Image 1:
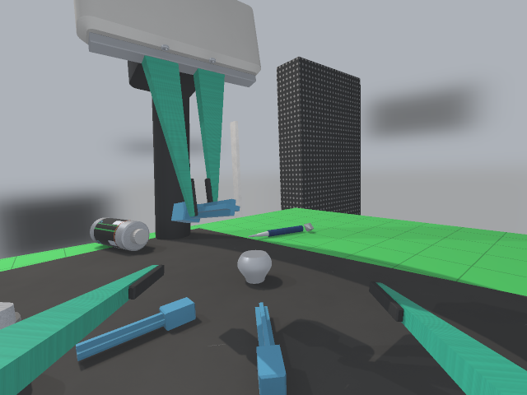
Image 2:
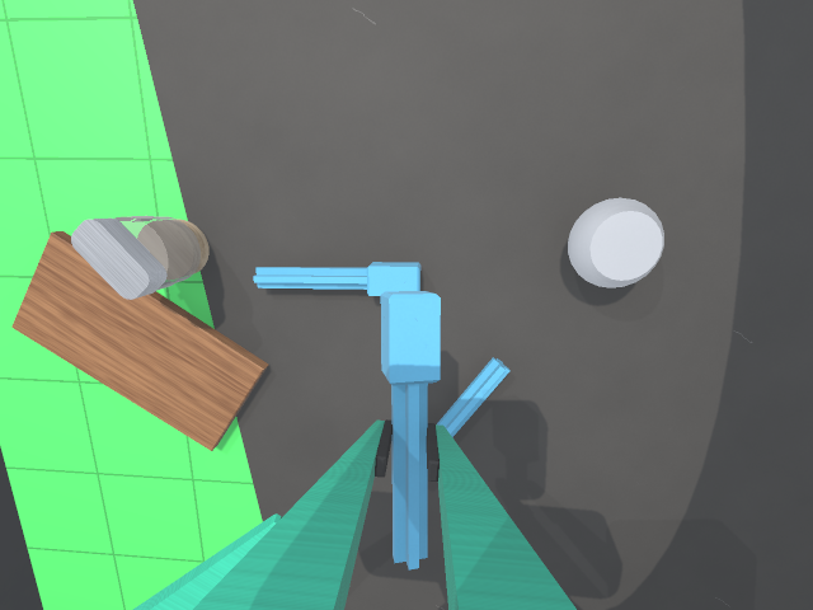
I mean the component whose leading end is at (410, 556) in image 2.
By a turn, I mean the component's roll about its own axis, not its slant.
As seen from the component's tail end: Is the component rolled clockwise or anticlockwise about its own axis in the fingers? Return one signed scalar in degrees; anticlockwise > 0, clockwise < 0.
14.6
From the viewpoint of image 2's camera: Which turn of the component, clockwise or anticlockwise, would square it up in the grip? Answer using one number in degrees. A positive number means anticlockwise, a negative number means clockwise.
-14.6
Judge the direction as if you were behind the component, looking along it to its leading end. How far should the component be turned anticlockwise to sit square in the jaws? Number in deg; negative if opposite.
-14.6
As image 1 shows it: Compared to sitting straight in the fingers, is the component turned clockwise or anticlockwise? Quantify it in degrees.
Clockwise, 14.6°
